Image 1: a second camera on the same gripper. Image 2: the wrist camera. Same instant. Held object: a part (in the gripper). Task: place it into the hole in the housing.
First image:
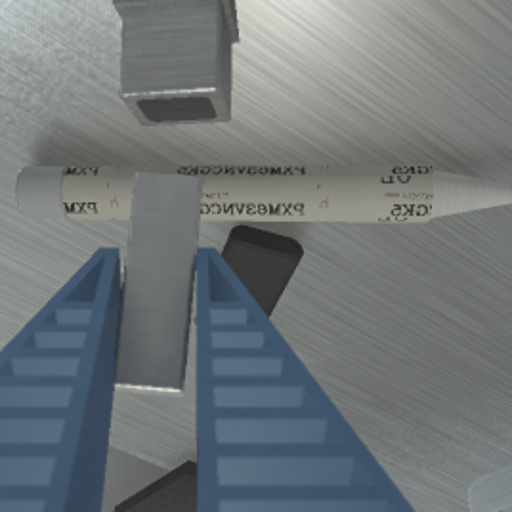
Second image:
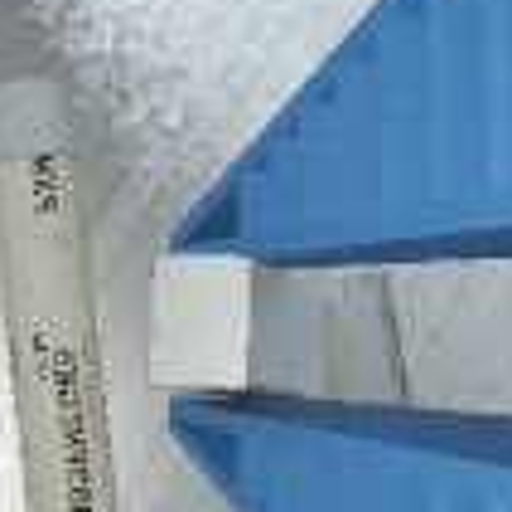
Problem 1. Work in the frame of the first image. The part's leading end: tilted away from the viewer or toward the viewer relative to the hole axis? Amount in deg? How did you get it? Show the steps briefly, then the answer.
If it were straight, the part would be seen about 74° from end-on
It's seen about 68° from end-on
Its tail end leans 74 - 68 = 6° toward the viewer, so its leading end points away from the viewer
=> 6° away
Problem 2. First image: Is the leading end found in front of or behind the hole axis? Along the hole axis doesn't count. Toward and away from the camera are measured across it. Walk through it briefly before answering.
The first image: leading end at (169, 182), hole at (177, 109)
The second image: leading end at (286, 348), hole at (298, 355)
Let g be the gap along the axis, d the offset away from the first image's camera, and s the offset to the right in the first image
s ≈ -1.3 mm
In the first image it looks 15.4 mm out along the axis: 0.93 g + 0.37 d = 15.4
In the second image it looks 1.8 mm out along the axis: 0.3 g + 0.95 d + 0.07 s = 1.8
Solving: g = 18.0 mm, d = -3.7 mm
=> In front
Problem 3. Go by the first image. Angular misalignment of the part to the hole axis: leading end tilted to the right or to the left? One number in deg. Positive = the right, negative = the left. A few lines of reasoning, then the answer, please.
Leading end at (169, 182)
30 mm back along its center line: (156, 317)
If it were straight, that would be at (166, 320)
The difference has a component of 10.5 px to the left
At about 4.76 px/mm, that's 10.5 / 4.76 = 2.2 mm
Its tail end leans asin(2.2 / 30) = 4° that way, so its leading end points to the right
=> 4
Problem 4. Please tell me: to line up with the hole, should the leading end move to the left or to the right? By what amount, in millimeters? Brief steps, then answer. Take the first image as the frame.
Leading end at (169, 182), hole at (177, 109)
Gap along the axis ≈ 18.0 mm
Pushed straight in, it lands at (171, 103)
Its miss has a component of 5.9 px to the left
Scale that way ≈ 4.49 px/mm
Offset = 5.9 / 4.49 = 1.3 mm
=> 1.3 mm right
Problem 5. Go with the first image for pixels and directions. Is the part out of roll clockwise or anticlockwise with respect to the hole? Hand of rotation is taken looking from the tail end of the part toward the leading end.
Clockwise
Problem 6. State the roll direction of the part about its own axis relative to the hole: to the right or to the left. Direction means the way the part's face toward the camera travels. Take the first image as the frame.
Right
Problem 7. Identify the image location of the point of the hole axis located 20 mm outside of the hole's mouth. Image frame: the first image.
(175, 196)
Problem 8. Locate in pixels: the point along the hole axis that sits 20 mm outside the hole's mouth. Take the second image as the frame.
(256, 356)
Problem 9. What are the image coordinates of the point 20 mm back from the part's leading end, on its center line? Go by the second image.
(254, 338)
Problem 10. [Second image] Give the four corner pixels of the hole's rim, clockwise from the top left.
(250, 311), (329, 295), (348, 400), (267, 414)
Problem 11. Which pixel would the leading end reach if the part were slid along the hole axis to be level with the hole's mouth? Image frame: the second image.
(321, 347)
